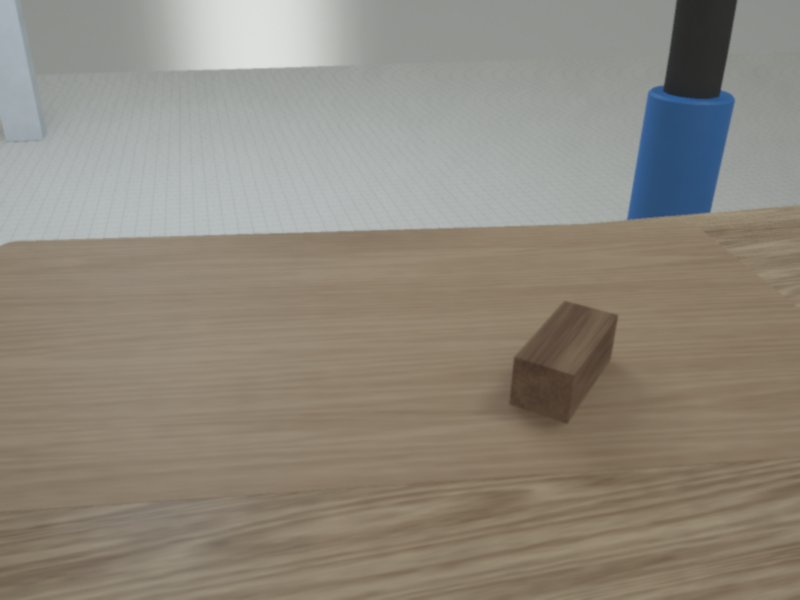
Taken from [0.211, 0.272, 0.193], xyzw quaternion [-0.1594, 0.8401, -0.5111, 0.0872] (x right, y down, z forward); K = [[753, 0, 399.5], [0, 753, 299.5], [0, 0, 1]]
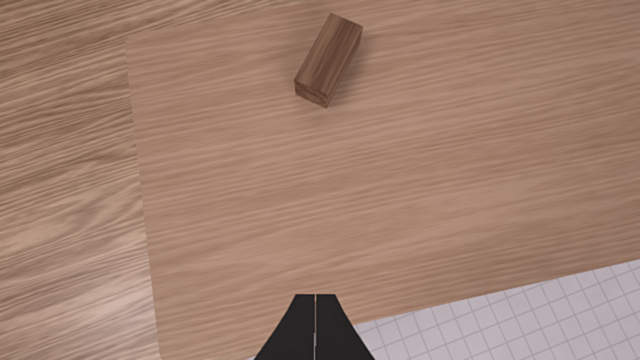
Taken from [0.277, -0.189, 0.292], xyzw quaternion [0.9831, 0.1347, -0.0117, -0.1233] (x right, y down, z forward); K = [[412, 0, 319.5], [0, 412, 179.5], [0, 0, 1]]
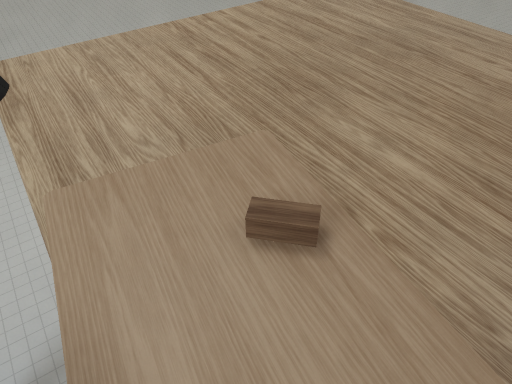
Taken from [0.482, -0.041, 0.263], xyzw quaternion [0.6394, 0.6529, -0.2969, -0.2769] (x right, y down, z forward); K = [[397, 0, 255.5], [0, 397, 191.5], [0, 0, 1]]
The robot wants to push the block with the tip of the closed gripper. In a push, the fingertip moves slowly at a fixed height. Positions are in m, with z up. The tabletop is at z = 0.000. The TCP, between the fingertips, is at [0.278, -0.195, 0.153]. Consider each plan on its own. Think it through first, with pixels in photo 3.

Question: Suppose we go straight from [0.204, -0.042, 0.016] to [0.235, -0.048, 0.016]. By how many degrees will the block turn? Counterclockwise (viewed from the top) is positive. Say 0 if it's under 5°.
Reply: Center of mass: [283, 221]
Path: [268, 189] to [261, 213]
Looking along the push, its line passes 0.020 m right of the center of mass.
Pushing on the right turns it counterclockwise.
Answer: 32

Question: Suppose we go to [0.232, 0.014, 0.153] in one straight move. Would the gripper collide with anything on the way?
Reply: Path of the gripper's tip: [3, 96] to [355, 59]
Height above the table: 0.153 m to 0.153 m
Nothing is in the way.
Answer: No.

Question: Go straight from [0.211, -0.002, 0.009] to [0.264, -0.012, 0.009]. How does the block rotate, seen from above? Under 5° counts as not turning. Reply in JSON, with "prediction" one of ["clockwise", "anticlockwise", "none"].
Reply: Center of mass: [283, 221]
Path: [311, 200] to [304, 244]
Looking along the push, its line passes 0.021 m left of the center of mass.
Pushing on the left turns it clockwise.
Answer: {"prediction": "clockwise"}

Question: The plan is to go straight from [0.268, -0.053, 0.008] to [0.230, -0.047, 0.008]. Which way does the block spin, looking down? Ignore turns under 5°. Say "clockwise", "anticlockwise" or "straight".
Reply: Center of mass: [283, 221]
Path: [254, 247] to [263, 214]
Looking along the push, its line passes 0.020 m left of the center of mass.
Pushing on the left turns it clockwise.
Answer: clockwise
